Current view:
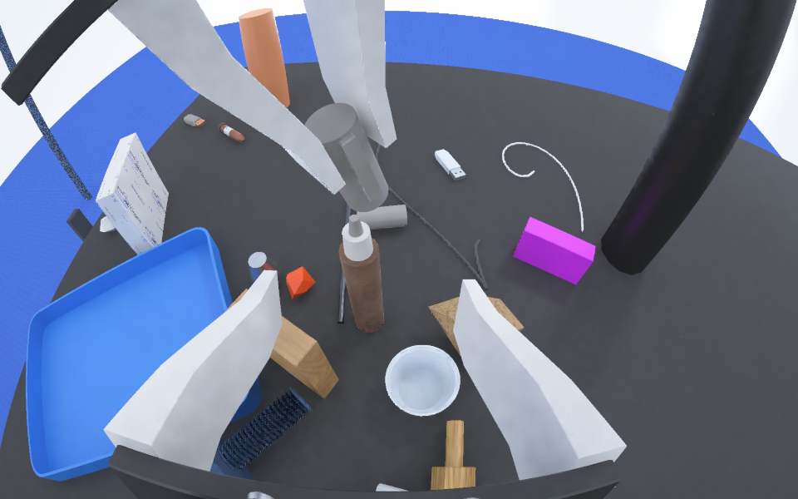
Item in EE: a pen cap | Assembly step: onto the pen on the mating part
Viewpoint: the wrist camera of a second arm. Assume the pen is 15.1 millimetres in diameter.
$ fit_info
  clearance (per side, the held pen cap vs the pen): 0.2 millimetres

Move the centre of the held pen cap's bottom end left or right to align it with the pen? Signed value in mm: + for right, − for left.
-6.8

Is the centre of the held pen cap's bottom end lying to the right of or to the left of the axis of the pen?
right

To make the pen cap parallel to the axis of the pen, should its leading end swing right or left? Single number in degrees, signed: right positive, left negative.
-14

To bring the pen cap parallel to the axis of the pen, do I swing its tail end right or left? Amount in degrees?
14° right

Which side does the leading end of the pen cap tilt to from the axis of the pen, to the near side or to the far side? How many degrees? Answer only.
10° to the far side

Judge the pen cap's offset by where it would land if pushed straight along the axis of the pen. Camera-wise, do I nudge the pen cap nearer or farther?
farther

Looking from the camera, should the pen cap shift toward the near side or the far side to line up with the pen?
Far side
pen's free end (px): (354,218)
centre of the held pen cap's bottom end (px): (367,193)
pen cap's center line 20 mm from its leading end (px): (350,162)
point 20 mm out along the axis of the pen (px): (349,186)
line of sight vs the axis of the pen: 42°
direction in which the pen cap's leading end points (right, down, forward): [0.21, 0.42, 0.88]

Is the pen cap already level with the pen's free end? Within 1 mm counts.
no
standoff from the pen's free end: 23.3 mm
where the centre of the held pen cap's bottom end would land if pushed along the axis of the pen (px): (370,231)
